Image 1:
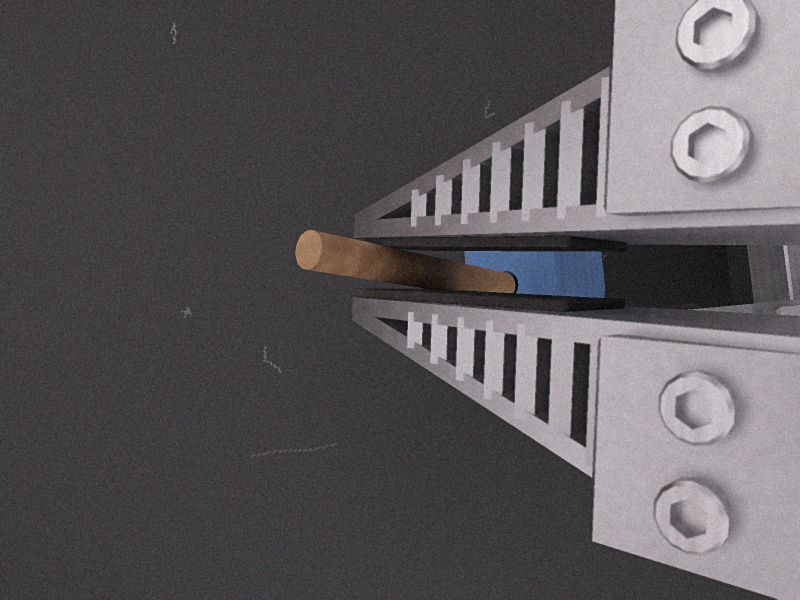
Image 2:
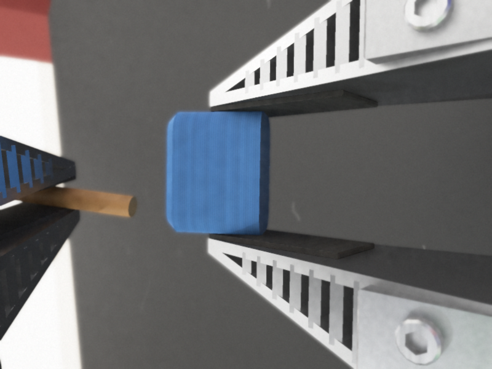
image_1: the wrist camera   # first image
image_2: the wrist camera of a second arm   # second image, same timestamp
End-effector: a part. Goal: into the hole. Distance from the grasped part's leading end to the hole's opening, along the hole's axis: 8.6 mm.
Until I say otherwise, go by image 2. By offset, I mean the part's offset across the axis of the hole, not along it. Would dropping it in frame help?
No

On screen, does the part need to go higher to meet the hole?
Yes
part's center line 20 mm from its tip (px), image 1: [424, 271]
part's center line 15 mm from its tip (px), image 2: [70, 198]
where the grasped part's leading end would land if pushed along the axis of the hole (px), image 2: [169, 207]
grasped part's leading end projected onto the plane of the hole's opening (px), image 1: [530, 286]
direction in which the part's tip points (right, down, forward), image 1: [0.66, 0.09, 0.74]
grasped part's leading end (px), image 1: [502, 286]
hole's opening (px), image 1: [506, 284]
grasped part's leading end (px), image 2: [132, 206]
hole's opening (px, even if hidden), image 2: [177, 202]
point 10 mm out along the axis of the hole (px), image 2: [136, 201]
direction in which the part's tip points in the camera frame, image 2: [0.98, 0.12, -0.14]

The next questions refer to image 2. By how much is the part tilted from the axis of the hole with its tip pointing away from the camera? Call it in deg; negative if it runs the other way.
1.4

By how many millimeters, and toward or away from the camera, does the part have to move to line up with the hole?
5 mm away from the camera.

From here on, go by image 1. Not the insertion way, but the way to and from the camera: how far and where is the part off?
5 mm too close to the camera
